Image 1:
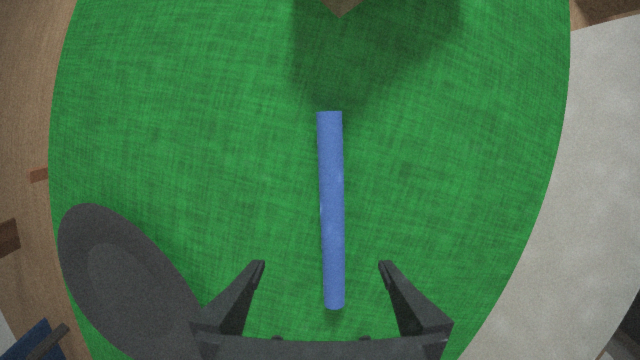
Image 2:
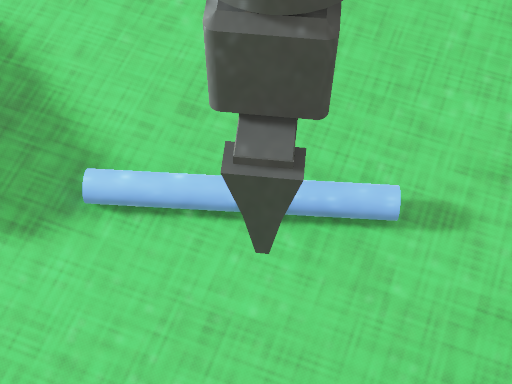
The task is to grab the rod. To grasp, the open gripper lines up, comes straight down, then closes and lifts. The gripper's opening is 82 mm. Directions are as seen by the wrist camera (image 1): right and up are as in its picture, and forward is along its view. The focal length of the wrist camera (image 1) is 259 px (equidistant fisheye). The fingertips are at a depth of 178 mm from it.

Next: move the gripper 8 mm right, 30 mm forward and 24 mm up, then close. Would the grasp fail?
Yes.

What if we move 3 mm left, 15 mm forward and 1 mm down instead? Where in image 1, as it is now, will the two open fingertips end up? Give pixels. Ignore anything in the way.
[265, 258] and [370, 259]
